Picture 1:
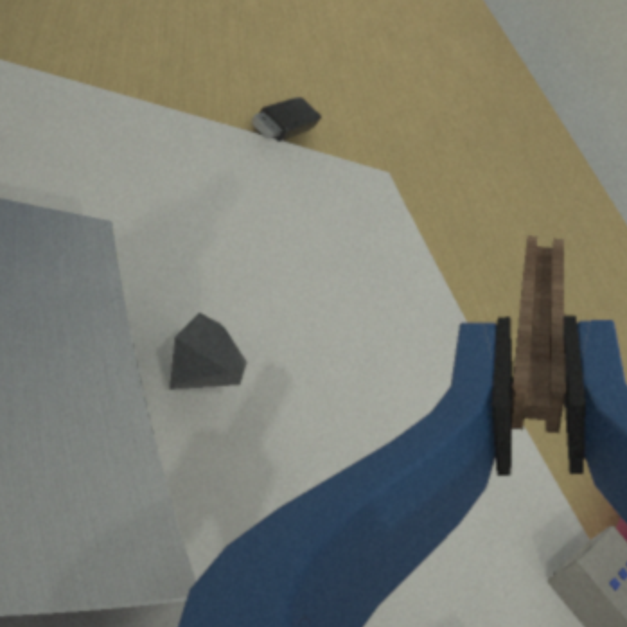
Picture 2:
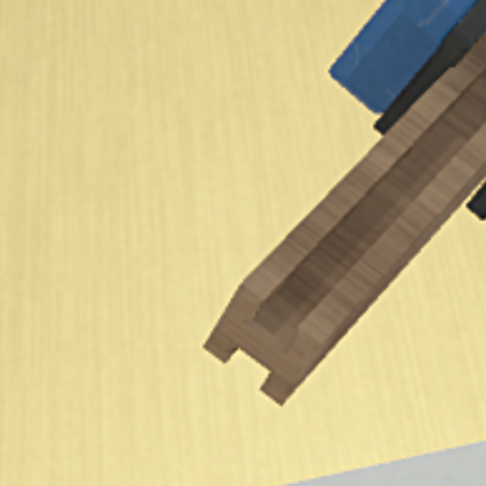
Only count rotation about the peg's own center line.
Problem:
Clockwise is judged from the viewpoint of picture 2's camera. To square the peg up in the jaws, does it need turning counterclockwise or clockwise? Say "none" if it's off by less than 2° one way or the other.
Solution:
clockwise
